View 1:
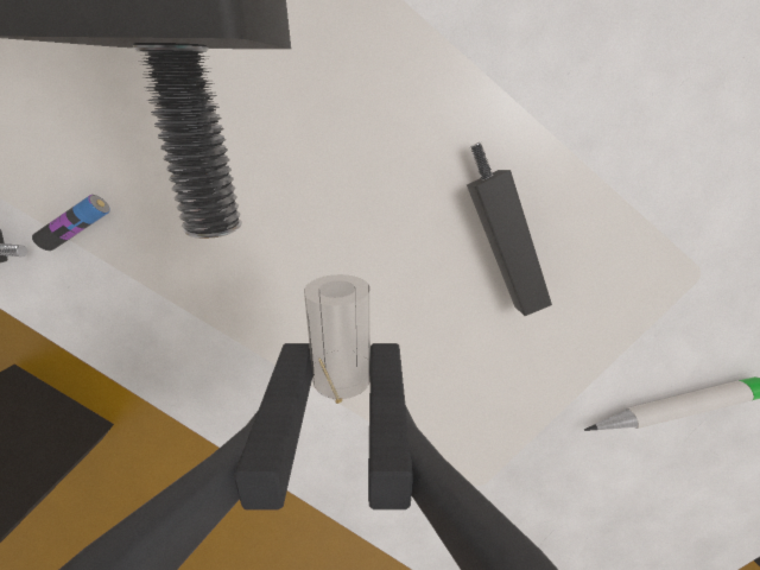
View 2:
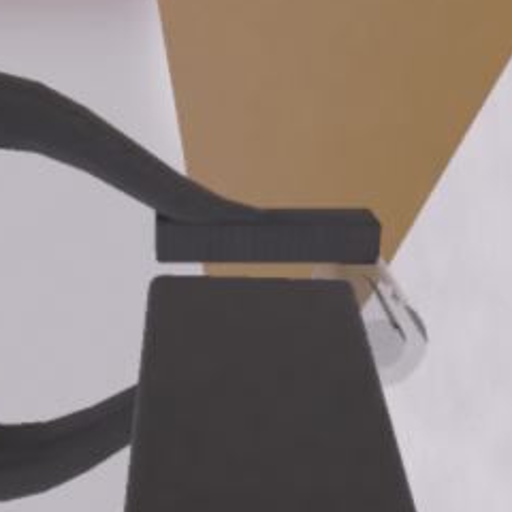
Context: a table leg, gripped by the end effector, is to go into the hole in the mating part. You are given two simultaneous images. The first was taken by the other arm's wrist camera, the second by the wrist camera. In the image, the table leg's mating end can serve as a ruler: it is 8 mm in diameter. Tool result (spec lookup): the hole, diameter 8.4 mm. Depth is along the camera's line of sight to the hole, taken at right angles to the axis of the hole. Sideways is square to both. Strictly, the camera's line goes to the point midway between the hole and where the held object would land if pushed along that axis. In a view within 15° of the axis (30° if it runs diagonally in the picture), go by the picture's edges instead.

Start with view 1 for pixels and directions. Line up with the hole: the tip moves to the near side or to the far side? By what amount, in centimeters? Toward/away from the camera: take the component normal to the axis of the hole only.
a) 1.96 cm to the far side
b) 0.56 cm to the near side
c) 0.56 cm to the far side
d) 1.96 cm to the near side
a

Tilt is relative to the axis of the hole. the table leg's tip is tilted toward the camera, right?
no

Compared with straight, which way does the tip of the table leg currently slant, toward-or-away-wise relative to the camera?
Away from the camera

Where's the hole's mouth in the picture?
[337, 288]

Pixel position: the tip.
[213, 228]

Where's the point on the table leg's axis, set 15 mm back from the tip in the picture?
[187, 113]

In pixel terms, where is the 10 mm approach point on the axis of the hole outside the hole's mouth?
[334, 248]

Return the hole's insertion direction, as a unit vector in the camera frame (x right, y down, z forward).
[0.00, 0.89, 0.47]

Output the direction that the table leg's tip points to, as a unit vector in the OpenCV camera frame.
[-0.01, 0.86, 0.51]

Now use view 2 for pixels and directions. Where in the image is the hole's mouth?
[379, 344]

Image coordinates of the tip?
[243, 305]

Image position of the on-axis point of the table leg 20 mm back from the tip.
[246, 365]

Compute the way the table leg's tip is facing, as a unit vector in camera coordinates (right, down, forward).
[0.05, -0.40, 0.92]

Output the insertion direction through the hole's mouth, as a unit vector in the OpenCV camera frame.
[-0.01, -0.39, 0.92]

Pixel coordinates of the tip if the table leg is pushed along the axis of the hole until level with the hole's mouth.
[231, 254]

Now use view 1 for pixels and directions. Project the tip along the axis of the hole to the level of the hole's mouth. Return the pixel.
[240, 354]

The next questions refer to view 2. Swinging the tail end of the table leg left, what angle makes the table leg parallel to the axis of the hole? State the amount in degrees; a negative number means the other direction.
-3

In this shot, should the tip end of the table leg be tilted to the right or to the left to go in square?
It should be tilted to the left.
